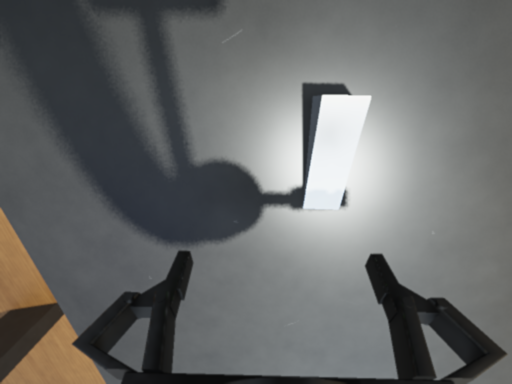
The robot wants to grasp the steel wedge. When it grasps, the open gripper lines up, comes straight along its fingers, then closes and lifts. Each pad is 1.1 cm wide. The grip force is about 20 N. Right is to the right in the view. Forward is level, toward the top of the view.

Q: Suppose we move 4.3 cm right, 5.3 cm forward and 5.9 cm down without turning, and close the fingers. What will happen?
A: It's held firmly, and lifts cleanly.

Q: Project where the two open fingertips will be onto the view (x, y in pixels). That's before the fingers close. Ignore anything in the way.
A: (268, 144) and (408, 145)

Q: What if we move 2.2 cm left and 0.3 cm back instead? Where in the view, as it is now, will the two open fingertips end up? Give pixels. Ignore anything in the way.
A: (154, 260) and (327, 263)

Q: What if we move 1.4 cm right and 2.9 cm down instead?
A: (224, 231) and (370, 233)
